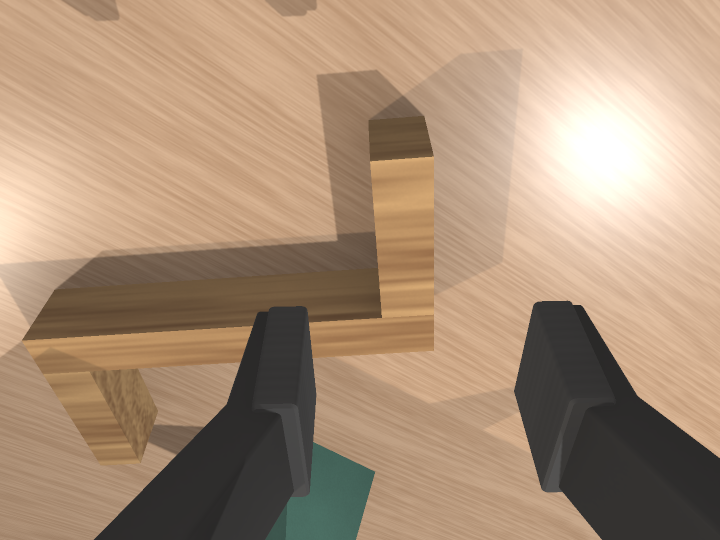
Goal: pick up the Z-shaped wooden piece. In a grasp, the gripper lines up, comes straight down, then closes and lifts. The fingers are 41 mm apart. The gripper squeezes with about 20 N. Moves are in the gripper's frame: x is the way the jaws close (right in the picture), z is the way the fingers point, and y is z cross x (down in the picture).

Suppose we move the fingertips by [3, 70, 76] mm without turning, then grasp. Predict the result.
A finger hits the Z-shaped wooden piece on the way in.

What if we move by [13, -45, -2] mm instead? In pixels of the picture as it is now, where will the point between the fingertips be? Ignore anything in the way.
[519, 143]

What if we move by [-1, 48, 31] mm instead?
[398, 387]

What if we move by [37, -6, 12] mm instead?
[596, 285]

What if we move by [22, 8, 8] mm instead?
[514, 349]

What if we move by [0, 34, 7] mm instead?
[408, 428]

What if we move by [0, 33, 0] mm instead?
[411, 449]
